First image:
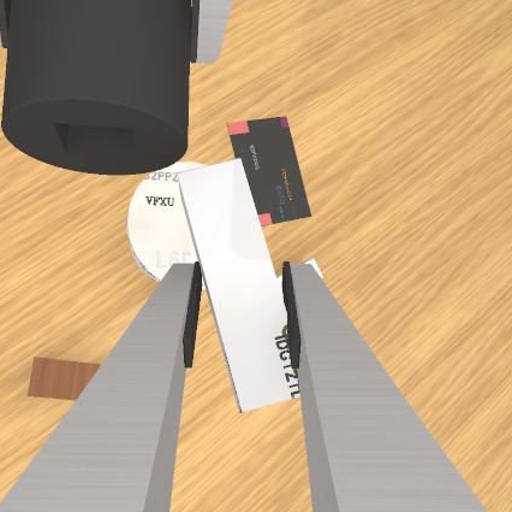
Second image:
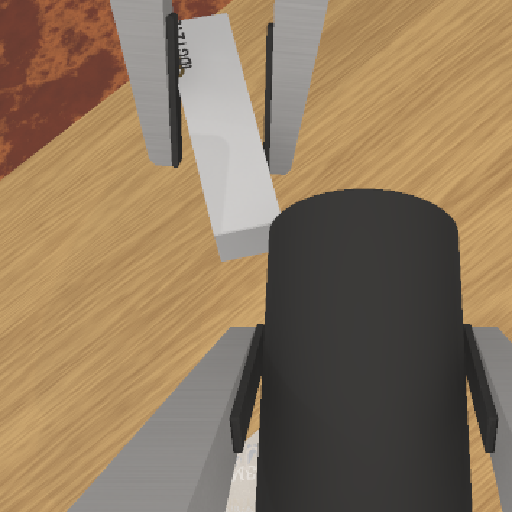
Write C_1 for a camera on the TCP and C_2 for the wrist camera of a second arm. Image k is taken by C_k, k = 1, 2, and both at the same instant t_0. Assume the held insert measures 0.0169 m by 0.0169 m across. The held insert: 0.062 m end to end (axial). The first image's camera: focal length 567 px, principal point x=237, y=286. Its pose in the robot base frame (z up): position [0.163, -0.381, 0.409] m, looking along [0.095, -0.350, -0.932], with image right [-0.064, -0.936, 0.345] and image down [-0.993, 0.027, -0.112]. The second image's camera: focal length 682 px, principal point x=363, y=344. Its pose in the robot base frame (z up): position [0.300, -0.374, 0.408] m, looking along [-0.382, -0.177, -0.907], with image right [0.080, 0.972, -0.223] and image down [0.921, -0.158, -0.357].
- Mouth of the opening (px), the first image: x=97, y=142
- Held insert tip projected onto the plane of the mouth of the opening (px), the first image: x=209, y=164
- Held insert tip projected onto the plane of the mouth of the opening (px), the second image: x=250, y=256
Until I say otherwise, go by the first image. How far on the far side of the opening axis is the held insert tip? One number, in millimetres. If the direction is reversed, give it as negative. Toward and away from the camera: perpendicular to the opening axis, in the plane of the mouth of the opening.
10
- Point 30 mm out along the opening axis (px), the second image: x=363, y=129
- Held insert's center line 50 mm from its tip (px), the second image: x=208, y=76
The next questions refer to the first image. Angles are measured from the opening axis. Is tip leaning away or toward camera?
away
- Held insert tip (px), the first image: x=209, y=178
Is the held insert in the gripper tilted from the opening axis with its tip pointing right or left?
Left
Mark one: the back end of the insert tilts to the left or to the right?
right
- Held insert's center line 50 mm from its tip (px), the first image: x=259, y=356
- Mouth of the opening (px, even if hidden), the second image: x=363, y=236
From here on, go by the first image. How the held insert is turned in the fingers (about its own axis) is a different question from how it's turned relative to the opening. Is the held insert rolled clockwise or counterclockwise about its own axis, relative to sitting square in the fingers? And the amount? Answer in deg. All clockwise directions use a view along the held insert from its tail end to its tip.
Clockwise, 3°
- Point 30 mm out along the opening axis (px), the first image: x=91, y=260
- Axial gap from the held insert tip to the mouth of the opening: 4 mm
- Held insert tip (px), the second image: x=250, y=242
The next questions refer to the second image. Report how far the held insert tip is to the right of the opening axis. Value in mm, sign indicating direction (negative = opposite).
-27
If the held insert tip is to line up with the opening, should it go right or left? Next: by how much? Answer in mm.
Right, 27 mm
